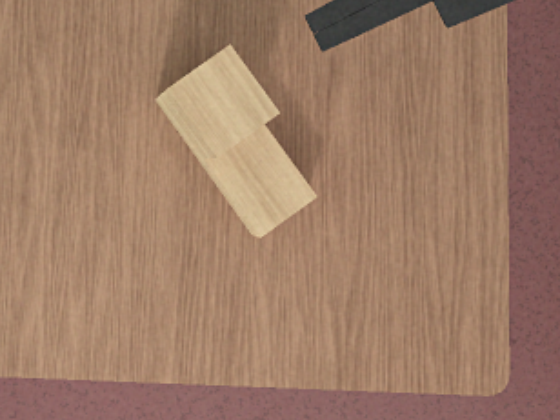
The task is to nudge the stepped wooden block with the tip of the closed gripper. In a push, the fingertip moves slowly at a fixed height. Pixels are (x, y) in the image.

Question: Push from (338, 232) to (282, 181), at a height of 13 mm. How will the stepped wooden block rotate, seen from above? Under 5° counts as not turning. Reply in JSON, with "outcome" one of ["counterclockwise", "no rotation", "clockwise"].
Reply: {"outcome": "no rotation"}
